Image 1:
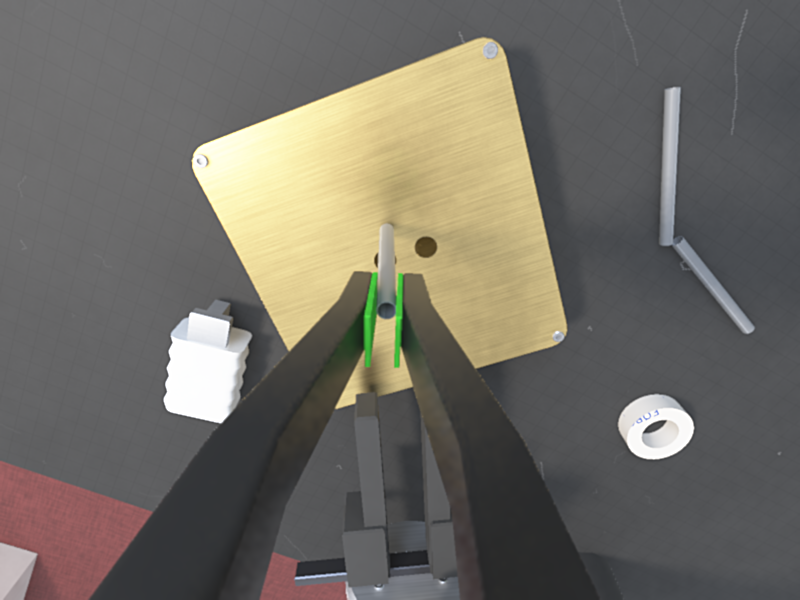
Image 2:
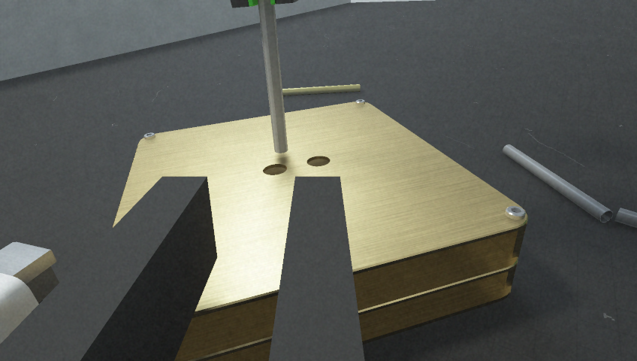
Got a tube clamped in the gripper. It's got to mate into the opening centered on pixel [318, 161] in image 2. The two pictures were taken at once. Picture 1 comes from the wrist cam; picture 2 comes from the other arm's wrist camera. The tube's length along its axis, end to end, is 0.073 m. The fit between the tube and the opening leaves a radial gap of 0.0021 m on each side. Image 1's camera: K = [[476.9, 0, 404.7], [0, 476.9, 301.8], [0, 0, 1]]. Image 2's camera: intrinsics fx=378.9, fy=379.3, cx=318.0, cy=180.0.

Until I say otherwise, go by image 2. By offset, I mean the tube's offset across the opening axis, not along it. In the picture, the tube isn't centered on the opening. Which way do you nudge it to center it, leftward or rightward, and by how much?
Rightward, 16.0 mm

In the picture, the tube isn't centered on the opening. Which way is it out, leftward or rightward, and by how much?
Leftward, 16.0 mm

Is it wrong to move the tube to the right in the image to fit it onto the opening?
No

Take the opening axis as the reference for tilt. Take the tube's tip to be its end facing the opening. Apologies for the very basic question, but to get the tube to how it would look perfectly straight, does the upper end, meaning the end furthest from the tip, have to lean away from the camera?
Yes

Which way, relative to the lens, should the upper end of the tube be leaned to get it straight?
Away from the lens

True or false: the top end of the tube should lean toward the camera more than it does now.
False

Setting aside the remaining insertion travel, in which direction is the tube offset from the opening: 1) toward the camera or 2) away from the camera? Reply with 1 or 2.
2
